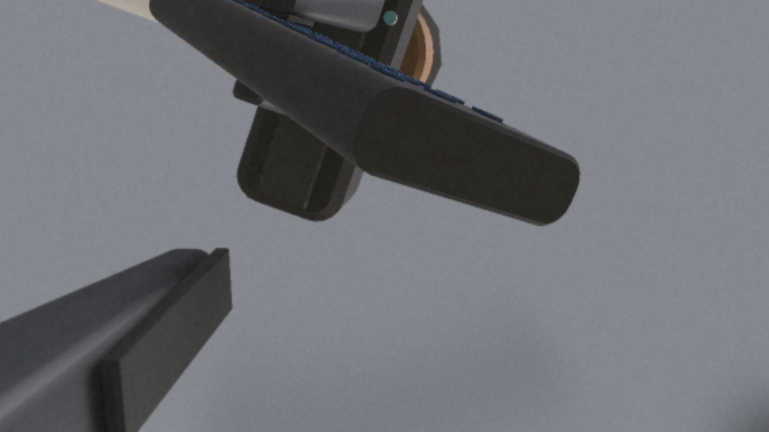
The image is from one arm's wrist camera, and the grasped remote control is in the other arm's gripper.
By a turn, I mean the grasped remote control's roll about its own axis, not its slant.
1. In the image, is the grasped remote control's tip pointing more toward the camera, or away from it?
Toward
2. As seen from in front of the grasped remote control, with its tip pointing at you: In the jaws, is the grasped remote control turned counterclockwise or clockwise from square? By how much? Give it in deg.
5° clockwise
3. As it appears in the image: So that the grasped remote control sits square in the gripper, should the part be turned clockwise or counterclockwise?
Counterclockwise
